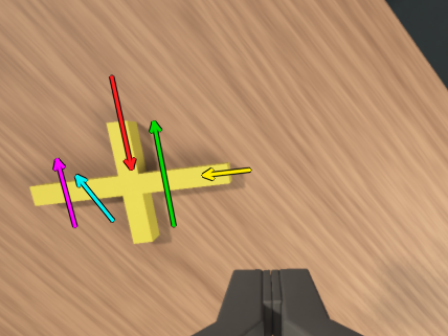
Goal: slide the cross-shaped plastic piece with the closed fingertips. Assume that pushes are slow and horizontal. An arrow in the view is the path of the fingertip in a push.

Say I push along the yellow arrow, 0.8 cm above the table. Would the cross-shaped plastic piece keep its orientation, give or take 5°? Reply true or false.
true
